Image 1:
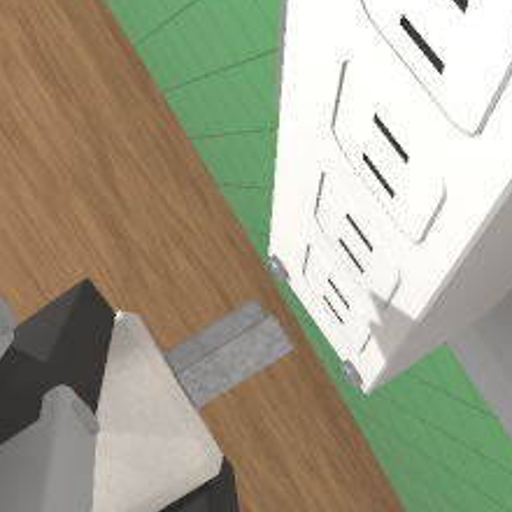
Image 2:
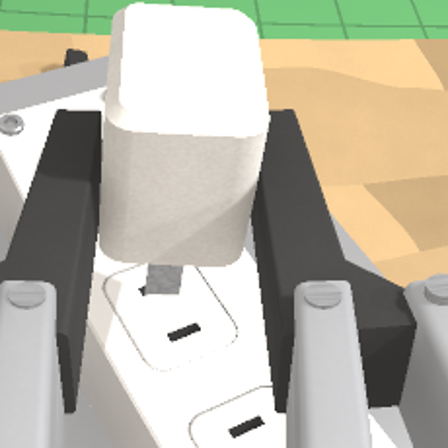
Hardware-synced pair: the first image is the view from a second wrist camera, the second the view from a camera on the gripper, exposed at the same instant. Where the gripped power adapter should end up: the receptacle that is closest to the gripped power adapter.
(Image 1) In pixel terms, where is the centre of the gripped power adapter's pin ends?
[274, 321]
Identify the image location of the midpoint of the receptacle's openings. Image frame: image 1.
[355, 244]
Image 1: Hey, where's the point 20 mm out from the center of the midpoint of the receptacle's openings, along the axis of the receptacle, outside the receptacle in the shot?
[253, 310]
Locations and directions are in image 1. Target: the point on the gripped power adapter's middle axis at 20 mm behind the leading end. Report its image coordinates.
[167, 387]
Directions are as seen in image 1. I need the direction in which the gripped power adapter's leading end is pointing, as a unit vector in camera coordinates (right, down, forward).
[0.85, -0.53, -0.01]
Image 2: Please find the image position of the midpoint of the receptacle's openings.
[169, 309]
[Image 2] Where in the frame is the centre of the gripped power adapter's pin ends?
[162, 266]
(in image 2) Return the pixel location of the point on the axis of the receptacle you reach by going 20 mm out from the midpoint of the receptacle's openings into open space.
[177, 254]
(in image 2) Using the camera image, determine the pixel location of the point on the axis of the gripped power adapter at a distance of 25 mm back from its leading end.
[173, 177]
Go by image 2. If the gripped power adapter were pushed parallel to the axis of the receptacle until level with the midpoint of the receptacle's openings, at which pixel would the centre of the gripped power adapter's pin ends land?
[155, 315]
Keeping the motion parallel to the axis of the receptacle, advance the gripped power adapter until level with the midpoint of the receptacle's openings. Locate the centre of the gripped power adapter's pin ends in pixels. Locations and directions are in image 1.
[367, 260]
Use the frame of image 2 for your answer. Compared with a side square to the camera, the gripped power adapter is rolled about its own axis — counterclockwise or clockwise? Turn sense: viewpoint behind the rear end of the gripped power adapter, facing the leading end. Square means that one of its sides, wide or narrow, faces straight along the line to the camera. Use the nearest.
counterclockwise
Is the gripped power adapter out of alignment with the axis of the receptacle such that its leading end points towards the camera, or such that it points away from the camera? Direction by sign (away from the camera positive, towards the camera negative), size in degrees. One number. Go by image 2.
-4
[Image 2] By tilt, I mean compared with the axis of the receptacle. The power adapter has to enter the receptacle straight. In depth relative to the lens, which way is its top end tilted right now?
Away from the lens
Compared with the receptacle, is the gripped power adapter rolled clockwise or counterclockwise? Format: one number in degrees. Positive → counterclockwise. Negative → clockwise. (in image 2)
-28
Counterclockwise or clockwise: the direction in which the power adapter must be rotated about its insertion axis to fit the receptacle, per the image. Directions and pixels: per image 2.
counterclockwise
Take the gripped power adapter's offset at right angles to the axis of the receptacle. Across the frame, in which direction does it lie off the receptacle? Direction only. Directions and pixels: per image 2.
left
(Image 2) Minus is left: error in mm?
-2.6 mm
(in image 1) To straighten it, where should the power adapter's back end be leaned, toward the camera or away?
It should be leaned toward the camera.
